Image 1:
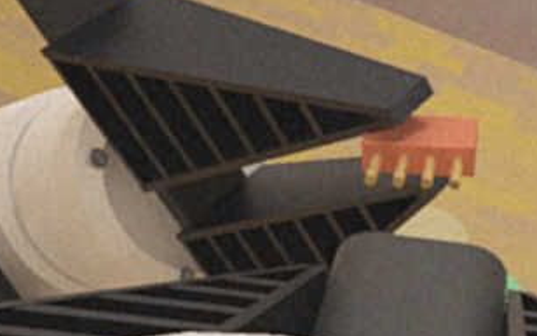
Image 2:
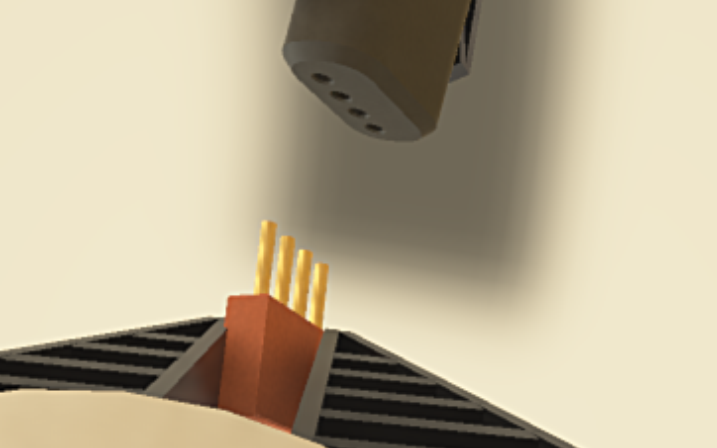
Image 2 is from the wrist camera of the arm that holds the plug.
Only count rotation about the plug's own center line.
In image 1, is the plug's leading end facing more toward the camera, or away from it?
Toward
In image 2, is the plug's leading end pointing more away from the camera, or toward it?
Away
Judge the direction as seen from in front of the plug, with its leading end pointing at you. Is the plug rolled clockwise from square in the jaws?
Yes
